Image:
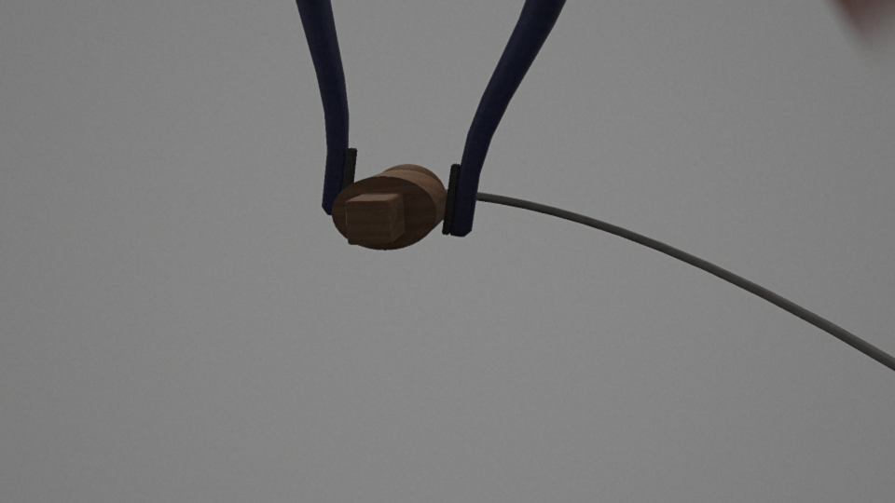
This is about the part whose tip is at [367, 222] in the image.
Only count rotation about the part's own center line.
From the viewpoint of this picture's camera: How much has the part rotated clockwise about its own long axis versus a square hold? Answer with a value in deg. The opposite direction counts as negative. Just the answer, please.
-10
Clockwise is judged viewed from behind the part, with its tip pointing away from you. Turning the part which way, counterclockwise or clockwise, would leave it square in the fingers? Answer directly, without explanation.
counterclockwise
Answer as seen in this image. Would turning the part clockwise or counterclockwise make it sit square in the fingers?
clockwise
